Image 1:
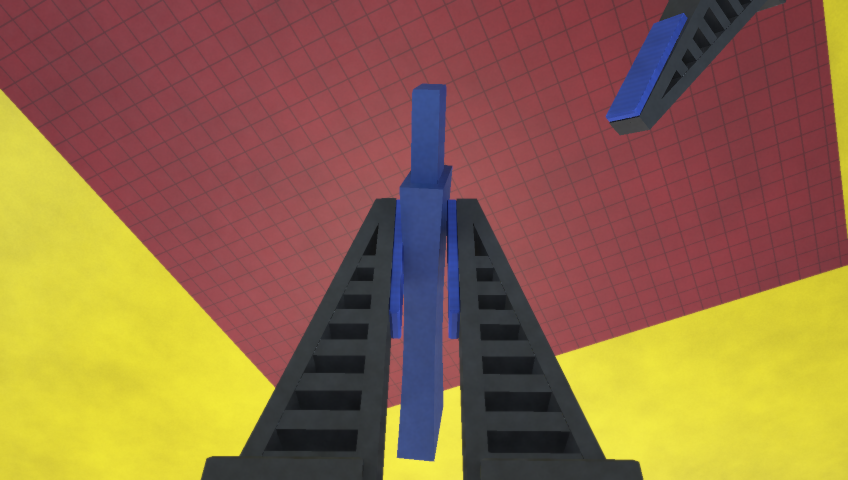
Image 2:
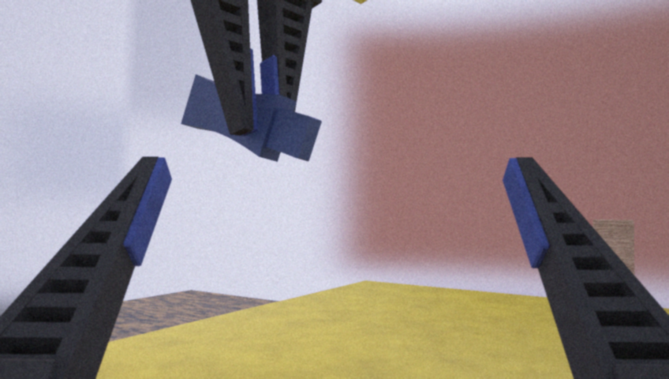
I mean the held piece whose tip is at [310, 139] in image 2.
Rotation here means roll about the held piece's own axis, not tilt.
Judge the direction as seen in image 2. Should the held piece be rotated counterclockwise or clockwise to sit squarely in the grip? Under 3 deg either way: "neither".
counterclockwise
